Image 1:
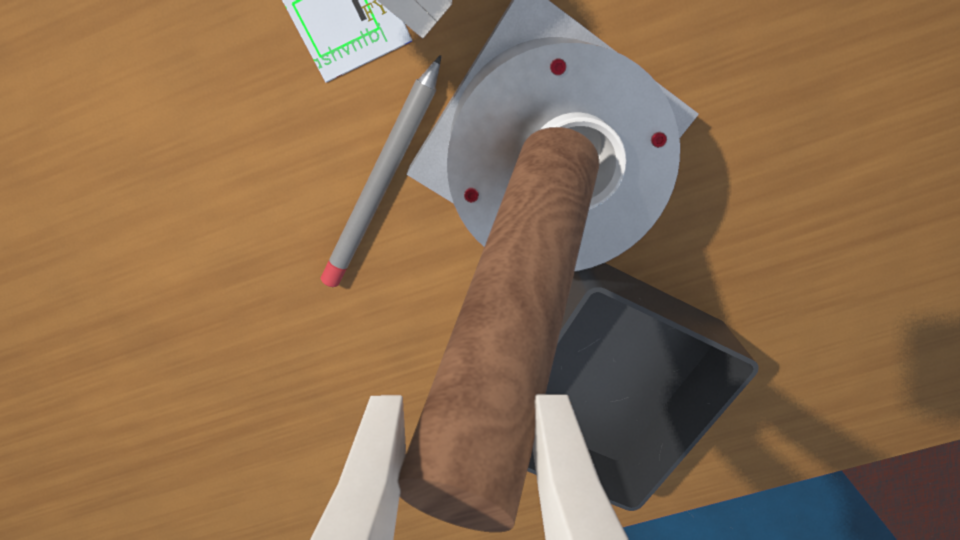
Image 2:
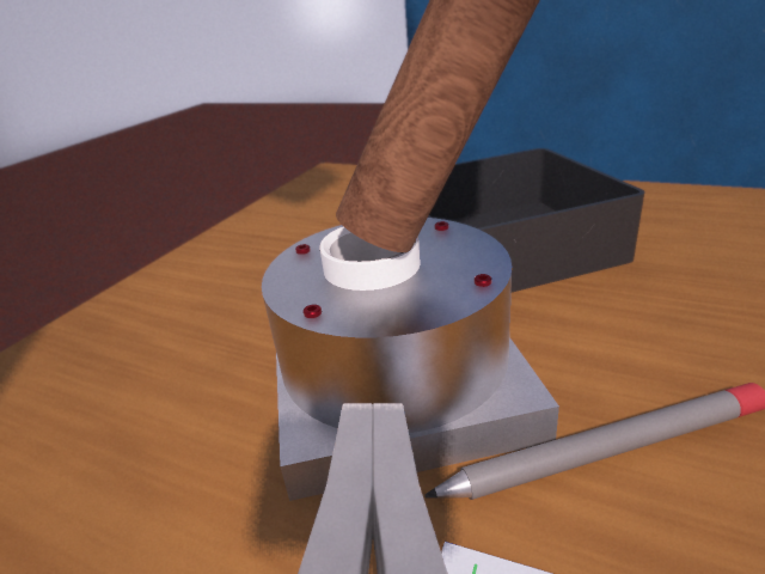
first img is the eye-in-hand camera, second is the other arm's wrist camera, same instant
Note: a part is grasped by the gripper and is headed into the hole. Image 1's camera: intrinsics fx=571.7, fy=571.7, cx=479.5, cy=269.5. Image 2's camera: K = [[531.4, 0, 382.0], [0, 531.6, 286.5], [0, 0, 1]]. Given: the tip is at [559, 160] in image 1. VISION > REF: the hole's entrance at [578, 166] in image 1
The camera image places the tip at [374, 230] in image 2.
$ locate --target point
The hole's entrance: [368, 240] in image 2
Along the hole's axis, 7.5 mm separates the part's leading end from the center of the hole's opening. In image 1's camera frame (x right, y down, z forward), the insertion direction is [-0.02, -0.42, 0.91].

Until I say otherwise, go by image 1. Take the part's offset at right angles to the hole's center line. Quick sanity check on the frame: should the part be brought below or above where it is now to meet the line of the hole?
Below
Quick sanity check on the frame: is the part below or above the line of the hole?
Above
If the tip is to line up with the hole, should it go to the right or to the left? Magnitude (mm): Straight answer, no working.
8.2 mm right
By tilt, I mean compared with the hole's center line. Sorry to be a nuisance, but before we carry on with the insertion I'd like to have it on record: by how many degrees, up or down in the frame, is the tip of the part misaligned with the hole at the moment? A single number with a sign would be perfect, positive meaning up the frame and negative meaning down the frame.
+25°
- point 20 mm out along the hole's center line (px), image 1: [588, 181]
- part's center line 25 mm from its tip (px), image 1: [544, 208]
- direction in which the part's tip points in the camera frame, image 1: [0.28, -0.74, 0.61]
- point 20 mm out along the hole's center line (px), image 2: [362, 186]
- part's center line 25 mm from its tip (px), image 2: [407, 161]
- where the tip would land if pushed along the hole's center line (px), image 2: [376, 250]
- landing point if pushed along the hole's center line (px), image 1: [556, 155]
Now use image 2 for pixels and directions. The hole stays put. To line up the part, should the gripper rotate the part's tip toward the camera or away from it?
Rotate the tip 3° away from the camera.
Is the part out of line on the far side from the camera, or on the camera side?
On the camera side, 9.0 mm.
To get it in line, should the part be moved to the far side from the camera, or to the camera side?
To the far side from the camera, 9.0 mm.
